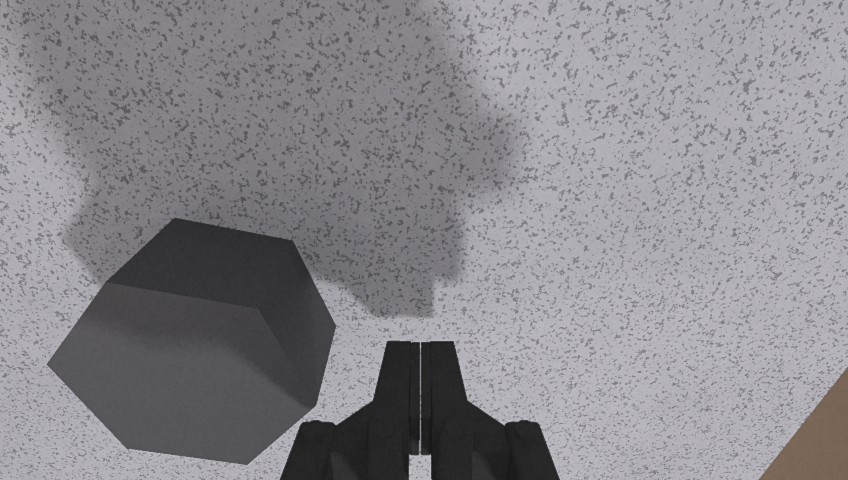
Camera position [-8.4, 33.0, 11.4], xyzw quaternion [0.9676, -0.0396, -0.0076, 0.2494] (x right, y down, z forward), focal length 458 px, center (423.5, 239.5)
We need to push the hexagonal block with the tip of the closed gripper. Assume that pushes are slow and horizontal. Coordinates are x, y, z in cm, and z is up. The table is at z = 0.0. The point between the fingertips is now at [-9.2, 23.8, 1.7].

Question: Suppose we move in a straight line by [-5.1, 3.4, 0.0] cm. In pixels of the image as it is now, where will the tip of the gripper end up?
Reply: [209, 272]

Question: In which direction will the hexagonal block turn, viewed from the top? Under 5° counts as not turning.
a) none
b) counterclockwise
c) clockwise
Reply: b

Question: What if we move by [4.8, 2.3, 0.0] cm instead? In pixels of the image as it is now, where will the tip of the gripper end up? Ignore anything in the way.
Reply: [601, 280]

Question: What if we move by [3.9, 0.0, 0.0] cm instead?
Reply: [558, 351]

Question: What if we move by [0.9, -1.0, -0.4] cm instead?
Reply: [453, 372]

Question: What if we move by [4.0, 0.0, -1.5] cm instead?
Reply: [547, 316]
